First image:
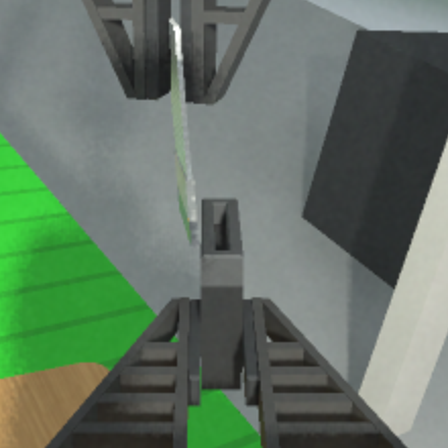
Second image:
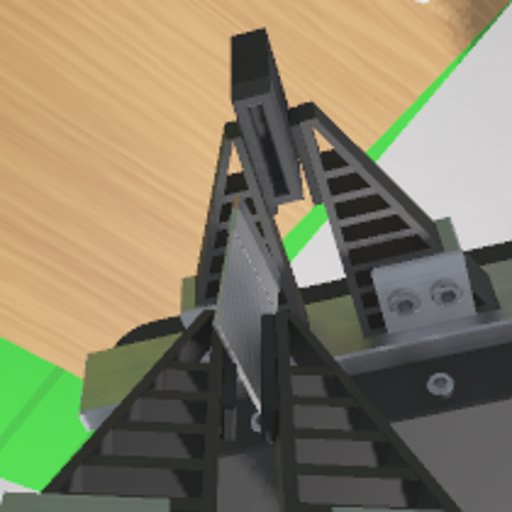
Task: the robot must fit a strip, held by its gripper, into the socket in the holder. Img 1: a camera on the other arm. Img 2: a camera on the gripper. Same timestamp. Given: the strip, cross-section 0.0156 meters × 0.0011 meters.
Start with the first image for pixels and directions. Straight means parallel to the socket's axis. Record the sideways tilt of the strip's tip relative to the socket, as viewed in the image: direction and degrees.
Right, 4°
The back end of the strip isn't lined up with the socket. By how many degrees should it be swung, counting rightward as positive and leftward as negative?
+4°
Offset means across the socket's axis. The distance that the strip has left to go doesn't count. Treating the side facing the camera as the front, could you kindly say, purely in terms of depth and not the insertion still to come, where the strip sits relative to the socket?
In front of it
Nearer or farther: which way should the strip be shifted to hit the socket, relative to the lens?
Farther
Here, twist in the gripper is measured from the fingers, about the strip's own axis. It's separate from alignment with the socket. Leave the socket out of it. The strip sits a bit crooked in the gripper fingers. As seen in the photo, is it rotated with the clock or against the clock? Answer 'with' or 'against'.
against
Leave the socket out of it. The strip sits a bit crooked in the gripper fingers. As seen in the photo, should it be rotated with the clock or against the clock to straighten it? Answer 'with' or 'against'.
with
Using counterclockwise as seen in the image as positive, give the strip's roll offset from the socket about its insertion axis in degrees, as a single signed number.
8
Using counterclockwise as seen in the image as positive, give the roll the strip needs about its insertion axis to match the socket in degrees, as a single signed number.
-8
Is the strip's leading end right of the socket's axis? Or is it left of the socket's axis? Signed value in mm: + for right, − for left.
-5.0
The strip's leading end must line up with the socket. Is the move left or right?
right
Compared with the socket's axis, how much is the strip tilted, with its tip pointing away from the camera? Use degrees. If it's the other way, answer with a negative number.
-5
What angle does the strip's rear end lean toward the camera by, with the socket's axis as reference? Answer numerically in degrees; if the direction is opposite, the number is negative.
-5
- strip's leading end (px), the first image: (188, 227)
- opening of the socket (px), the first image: (220, 224)
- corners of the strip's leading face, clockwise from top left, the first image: (179, 209), (186, 208), (199, 247), (191, 248)
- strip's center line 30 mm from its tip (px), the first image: (171, 27)
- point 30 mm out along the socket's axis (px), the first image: (222, 46)
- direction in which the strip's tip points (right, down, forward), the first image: [0.08, 0.98, 0.19]
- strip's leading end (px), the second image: (257, 235)
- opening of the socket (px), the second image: (268, 151)
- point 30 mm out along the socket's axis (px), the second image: (277, 275)
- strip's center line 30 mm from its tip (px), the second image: (241, 366)
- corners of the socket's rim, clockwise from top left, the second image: (247, 108), (261, 105), (288, 193), (275, 196)
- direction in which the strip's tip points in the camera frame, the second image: [0.11, -0.36, 0.93]
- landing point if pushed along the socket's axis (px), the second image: (256, 216)
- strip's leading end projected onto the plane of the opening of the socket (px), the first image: (189, 258)
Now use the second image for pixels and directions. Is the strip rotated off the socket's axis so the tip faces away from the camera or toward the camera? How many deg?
away, 4°
